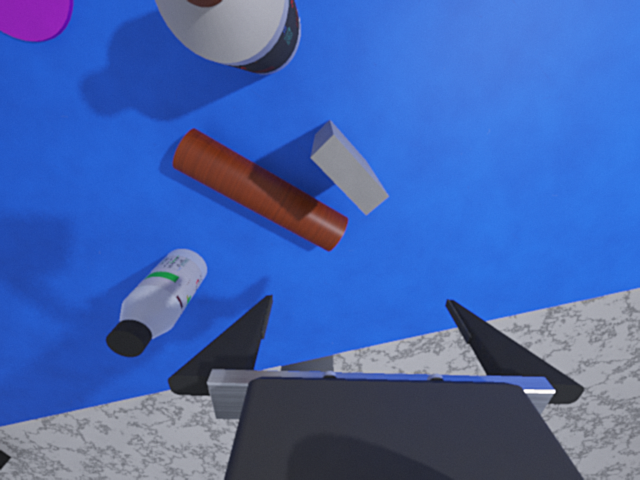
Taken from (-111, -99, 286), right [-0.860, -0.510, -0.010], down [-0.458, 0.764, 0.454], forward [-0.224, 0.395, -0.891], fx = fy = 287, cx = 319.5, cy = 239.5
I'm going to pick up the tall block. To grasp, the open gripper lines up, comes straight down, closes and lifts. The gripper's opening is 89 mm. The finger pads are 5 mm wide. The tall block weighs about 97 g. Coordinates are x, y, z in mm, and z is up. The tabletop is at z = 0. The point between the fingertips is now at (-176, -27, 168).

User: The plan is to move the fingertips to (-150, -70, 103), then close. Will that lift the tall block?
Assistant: Yes.
